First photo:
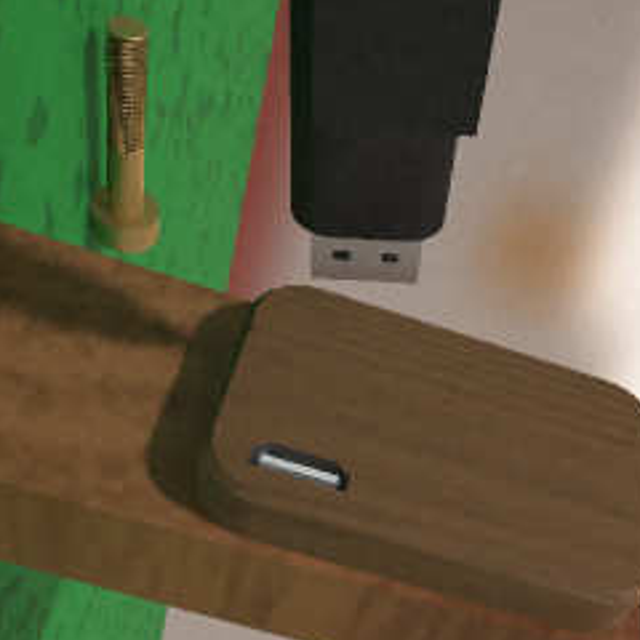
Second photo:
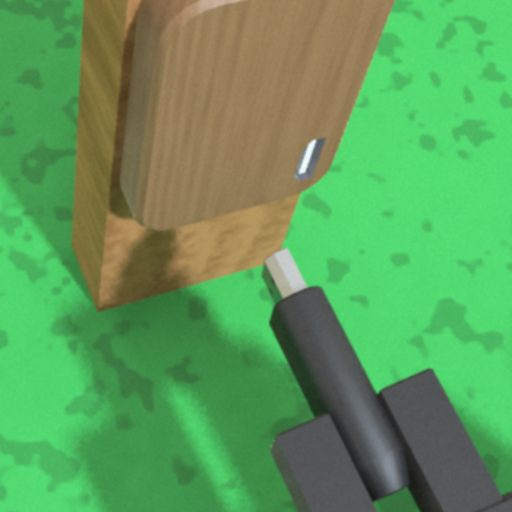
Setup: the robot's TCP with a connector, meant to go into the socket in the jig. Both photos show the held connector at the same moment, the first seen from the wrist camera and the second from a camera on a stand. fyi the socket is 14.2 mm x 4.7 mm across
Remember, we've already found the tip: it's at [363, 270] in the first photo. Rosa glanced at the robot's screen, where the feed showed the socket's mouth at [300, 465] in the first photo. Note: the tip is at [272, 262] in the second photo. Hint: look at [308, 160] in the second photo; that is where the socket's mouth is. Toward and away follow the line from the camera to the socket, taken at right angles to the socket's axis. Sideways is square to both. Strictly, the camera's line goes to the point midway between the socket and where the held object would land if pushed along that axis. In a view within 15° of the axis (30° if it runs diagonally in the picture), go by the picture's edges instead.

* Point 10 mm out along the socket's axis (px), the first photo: [313, 417]
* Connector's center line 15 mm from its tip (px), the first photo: [371, 171]
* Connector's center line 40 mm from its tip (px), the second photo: [371, 458]
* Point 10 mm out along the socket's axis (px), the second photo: [330, 198]
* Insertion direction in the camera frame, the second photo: [-0.33, -0.79, 0.52]
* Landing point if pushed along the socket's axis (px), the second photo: [230, 178]
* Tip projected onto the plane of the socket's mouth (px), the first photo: [332, 378]
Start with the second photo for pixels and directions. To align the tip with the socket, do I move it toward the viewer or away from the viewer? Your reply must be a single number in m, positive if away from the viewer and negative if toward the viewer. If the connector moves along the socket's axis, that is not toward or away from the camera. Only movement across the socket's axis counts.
0.0084
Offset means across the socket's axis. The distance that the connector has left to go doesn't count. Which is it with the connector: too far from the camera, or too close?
Too close to the camera, 8.4 mm.
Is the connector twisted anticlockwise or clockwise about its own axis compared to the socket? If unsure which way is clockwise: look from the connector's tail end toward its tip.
Anticlockwise
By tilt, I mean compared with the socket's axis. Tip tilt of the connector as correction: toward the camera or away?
As correction, the tip should be tilted 10° away from the camera.
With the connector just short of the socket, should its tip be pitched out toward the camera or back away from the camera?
Back away from the camera
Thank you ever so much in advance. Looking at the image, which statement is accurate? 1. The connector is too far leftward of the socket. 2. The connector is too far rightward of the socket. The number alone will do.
1
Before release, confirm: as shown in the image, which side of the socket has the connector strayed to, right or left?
Left
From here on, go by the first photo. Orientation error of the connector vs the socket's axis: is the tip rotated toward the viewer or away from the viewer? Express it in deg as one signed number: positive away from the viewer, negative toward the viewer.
4
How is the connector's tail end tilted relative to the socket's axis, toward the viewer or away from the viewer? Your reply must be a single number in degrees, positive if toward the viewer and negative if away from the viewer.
4
